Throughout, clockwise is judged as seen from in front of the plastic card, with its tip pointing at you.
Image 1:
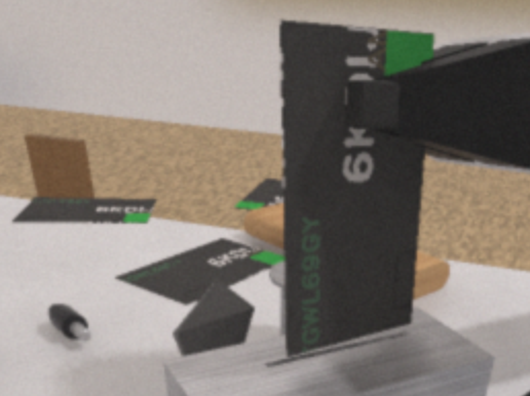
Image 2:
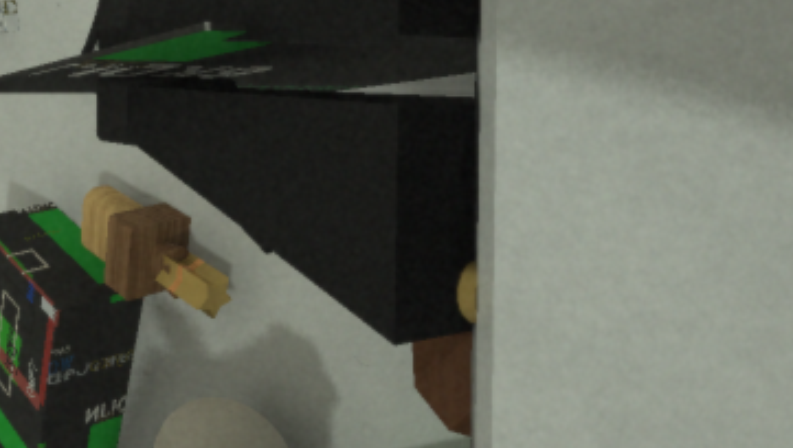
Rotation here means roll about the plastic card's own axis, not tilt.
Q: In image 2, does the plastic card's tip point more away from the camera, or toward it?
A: away
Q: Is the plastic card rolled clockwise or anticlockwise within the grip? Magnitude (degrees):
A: clockwise, 9°
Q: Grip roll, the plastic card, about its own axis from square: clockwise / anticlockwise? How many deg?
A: clockwise, 9°
